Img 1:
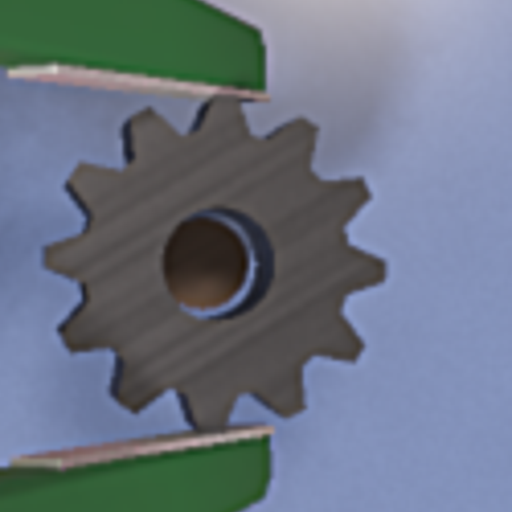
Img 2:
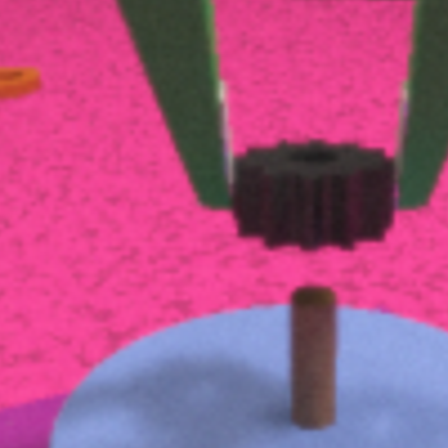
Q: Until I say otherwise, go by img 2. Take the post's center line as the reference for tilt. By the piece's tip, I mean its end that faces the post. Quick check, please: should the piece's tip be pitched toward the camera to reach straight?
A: No
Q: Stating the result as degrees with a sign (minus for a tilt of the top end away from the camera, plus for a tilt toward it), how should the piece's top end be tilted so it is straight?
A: +6.5°
